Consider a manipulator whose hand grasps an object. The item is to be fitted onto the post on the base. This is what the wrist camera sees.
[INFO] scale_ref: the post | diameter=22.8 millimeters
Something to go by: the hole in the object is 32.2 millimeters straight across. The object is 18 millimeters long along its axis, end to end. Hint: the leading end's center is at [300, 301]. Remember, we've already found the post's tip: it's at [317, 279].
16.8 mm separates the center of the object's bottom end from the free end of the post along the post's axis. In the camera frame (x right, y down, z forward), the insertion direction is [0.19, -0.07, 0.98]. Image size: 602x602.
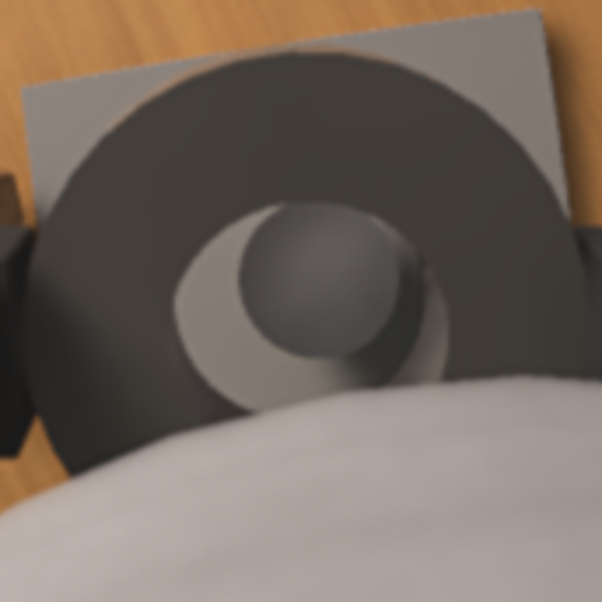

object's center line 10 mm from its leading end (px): [305, 322]
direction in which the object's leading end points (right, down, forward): [0.00, -0.26, 0.97]
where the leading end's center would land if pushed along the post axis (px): [316, 293]
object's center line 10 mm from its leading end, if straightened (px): [289, 306]
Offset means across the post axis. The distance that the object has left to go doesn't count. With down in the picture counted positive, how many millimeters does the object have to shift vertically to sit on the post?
-2 mm
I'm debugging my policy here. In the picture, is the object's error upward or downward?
Downward
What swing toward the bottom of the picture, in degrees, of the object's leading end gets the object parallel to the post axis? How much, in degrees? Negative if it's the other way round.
11
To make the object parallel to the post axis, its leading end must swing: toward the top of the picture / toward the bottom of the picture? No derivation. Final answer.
down
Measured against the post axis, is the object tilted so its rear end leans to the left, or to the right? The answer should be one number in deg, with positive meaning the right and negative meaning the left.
10
